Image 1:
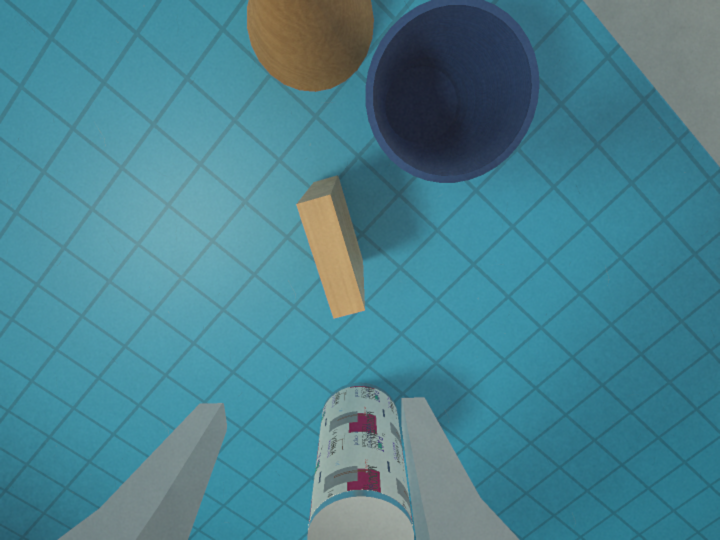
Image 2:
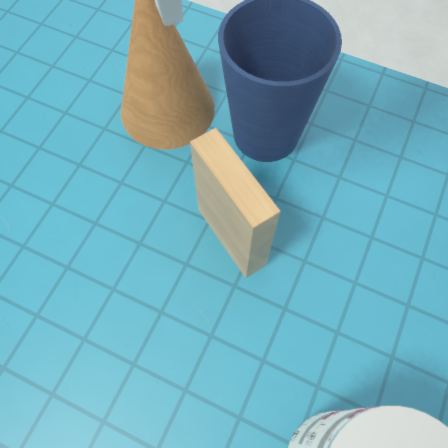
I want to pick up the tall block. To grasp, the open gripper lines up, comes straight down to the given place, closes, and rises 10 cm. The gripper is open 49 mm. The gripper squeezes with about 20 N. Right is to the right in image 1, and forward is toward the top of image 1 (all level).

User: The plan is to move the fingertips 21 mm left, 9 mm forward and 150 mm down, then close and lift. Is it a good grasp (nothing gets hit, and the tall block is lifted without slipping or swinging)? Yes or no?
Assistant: No

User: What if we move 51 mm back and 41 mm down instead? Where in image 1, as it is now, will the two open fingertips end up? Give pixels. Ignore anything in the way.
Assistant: (266, 458) and (387, 455)

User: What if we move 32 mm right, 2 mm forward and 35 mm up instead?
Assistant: (335, 517) and (579, 510)

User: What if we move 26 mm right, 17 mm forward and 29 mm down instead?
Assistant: (323, 315) and (472, 311)

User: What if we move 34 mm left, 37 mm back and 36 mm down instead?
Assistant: (173, 439) and (301, 435)

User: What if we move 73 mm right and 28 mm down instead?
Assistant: (464, 362) and (608, 358)

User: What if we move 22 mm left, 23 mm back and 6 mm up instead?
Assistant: (150, 497) and (323, 493)

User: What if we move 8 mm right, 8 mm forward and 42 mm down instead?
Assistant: (277, 324) and (411, 320)
